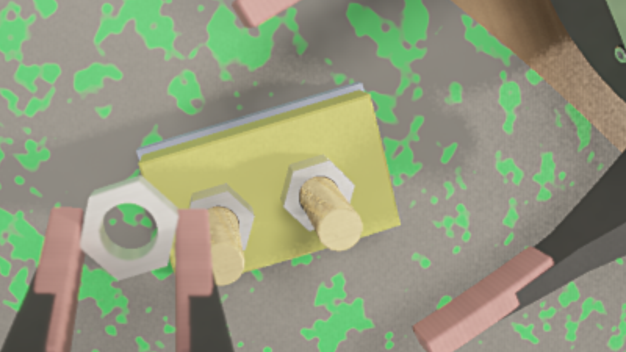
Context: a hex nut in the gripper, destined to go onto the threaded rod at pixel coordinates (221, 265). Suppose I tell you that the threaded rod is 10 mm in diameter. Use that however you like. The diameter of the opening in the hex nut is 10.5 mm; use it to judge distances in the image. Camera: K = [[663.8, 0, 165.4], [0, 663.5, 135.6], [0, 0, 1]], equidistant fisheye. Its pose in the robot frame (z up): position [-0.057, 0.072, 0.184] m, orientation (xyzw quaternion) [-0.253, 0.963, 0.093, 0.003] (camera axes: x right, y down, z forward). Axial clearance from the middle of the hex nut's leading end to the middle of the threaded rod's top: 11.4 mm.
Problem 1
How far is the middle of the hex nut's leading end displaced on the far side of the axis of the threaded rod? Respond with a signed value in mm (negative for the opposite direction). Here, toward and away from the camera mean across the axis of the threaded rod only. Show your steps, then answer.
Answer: Leading end at (131, 222), threaded rod at (221, 265)
Gap along the axis ≈ 11.4 mm
Pushed straight on, it lands at (136, 205)
Its miss has a component of 50.6 px to the near side
Scale that way ≈ 4.53 px/mm
Offset = 50.6 / 4.53 = 11.2 mm
Answer: -11.2
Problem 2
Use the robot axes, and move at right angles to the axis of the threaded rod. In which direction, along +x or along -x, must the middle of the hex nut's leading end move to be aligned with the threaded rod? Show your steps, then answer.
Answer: Move right ≈ 18.8 mm, along [-0.91, -0.40, 0.00]
Move to the far side ≈ 11.2 mm, along [-0.40, 0.91, 0.00]
x: 18.8 × -0.91 + 11.2 × -0.4 = -21.6 mm
Answer: -x
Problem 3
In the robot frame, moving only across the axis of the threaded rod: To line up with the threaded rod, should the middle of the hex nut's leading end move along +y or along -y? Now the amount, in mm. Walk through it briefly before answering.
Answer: Move right ≈ 18.8 mm, along [-0.91, -0.40, 0.00]
Move to the far side ≈ 11.2 mm, along [-0.40, 0.91, 0.00]
y: 18.8 × -0.4 + 11.2 × 0.91 = 2.7 mm
Answer: +y, 2.7 mm
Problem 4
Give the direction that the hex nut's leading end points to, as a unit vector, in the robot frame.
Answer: [-0.01, 0.12, -0.99]
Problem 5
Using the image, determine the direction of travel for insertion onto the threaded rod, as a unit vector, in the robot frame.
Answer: [0.00, 0.00, -1.00]
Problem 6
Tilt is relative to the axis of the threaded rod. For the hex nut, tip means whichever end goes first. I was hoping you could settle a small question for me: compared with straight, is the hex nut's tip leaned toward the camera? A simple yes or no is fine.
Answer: No
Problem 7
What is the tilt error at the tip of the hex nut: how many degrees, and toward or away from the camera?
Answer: 6° away from the camera
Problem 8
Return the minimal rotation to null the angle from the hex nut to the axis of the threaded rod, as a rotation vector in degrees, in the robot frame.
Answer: [-7, 0, 0]
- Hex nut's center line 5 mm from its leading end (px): (129, 227)
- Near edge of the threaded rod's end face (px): (224, 243)
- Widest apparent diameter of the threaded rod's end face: 45 px
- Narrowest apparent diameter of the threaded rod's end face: 42 px
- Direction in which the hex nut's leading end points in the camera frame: [0.00, -0.07, 1.00]
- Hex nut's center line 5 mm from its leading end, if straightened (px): (128, 230)
